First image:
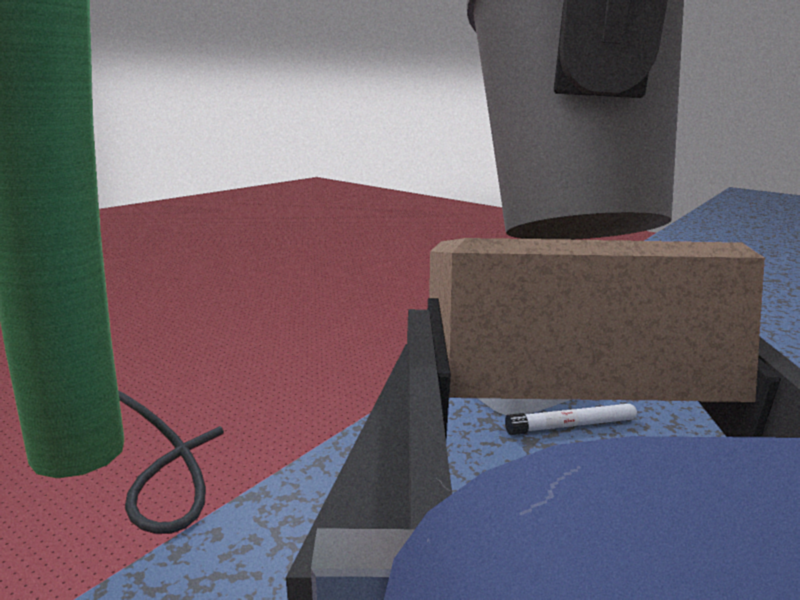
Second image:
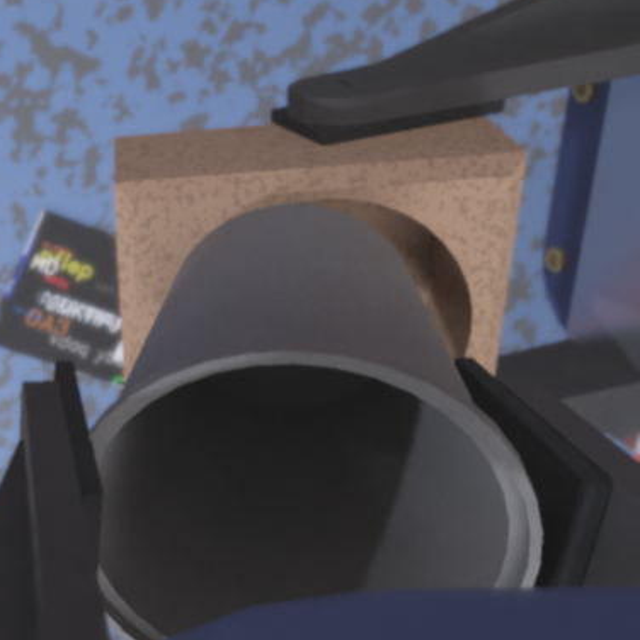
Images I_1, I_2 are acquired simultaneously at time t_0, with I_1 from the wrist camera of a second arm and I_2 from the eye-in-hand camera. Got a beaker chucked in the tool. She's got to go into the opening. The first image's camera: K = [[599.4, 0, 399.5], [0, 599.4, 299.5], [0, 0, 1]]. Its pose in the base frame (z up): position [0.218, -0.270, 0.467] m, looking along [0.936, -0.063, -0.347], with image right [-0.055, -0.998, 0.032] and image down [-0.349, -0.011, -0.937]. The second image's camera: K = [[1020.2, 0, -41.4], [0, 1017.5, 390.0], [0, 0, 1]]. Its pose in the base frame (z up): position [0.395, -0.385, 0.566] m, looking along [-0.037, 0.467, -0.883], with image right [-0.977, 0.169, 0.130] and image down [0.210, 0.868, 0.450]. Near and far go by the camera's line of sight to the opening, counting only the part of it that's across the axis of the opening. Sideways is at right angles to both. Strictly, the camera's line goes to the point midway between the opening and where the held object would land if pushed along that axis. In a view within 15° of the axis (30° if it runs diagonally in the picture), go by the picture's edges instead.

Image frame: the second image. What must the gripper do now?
Tilt the beaker's back end 8° right, pivoting on its tip. Move the beaker 7 mm farther from the camera. Then guide it straight in.
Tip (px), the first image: (585, 228)
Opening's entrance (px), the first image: (564, 241)
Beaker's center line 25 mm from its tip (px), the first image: (580, 113)
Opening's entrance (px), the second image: (315, 338)
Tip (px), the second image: (287, 313)
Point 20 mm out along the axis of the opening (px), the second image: (340, 405)
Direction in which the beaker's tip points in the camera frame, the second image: [0.27, -0.53, 0.81]
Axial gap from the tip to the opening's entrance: 3 mm
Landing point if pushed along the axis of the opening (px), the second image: (284, 304)
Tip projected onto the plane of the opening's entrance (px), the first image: (585, 242)

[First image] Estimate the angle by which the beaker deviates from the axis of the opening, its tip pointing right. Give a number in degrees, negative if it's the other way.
+5

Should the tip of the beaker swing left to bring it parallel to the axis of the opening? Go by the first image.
Yes
